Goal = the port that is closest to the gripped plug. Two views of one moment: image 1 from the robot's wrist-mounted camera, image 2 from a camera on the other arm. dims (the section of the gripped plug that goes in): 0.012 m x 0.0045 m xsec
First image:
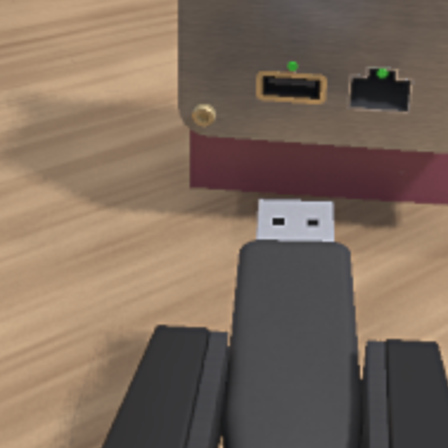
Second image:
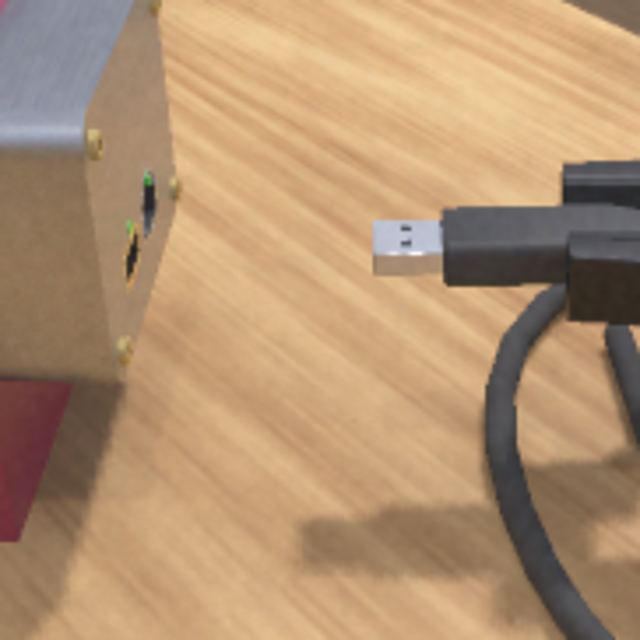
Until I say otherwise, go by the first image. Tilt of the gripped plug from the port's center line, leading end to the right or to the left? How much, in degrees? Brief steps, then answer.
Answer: Leading end at (295, 210)
30 mm back along its center line: (293, 355)
If it were straight, that would be at (280, 355)
The difference has a component of 13.5 px to the right
At about 7.67 px/mm, that's 13.5 / 7.67 = 1.8 mm
Its back end leans asin(1.8 / 30) = 3° that way, so its leading end points to the left
Answer: 3° left
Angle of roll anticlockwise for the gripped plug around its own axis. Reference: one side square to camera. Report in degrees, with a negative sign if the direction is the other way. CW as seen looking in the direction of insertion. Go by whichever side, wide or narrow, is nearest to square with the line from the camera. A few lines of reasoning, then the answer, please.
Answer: Across its leading end, its midline runs from (258, 209) to (331, 212)
Square to the camera, that would run from (258, 211) to (331, 210)
So it's rolled about 3° clockwise
Answer: -3
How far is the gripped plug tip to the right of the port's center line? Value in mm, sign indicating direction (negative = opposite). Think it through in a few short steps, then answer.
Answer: Leading end at (295, 210), port at (291, 87)
Gap along the axis ≈ 40.6 mm
Pushed straight in, it lands at (307, 88)
Its miss has a component of 16.5 px to the right
Scale that way ≈ 4.81 px/mm
Offset = 16.5 / 4.81 = 3.4 mm
Answer: +3.4
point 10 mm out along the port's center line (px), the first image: (287, 112)
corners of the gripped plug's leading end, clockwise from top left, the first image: (258, 198), (332, 200), (330, 223), (257, 220)
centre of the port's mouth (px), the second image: (132, 256)
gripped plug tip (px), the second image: (372, 248)
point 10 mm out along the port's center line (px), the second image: (191, 256)
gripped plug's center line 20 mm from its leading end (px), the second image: (489, 246)
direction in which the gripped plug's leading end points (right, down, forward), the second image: [-1.00, 0.03, -0.04]
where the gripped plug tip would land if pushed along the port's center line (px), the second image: (135, 246)
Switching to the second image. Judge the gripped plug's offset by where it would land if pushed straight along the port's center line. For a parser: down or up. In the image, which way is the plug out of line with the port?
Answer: up
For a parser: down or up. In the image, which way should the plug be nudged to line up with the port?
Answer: down
